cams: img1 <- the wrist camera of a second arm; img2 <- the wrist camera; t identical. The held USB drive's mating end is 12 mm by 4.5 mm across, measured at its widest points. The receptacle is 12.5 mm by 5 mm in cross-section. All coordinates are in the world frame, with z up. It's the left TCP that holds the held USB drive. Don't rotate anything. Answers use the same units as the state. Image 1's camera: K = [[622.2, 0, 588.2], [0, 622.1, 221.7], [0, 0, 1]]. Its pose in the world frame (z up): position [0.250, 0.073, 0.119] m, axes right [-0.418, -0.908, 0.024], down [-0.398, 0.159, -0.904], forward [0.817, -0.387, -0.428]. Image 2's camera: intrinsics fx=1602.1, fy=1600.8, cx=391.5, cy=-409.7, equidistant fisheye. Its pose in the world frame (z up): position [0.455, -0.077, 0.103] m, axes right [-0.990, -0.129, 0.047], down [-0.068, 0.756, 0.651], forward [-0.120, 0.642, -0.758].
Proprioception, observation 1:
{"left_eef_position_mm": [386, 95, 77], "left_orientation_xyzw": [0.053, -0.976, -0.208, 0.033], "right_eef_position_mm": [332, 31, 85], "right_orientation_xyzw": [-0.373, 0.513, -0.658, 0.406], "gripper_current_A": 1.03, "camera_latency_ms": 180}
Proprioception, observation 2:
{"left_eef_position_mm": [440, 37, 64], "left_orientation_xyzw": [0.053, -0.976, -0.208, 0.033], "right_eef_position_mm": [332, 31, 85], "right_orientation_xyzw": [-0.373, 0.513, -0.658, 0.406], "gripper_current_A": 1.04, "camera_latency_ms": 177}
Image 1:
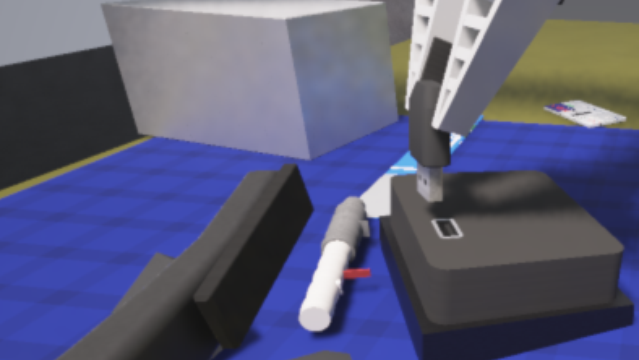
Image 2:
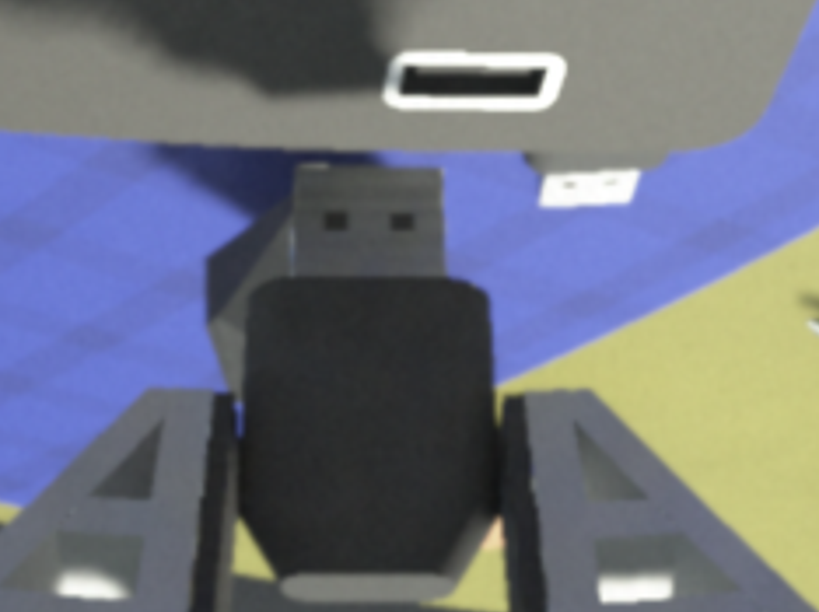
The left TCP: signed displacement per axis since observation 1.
[54, -58, -13]

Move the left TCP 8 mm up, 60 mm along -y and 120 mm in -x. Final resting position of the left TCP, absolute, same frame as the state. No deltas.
[320, -23, 72]
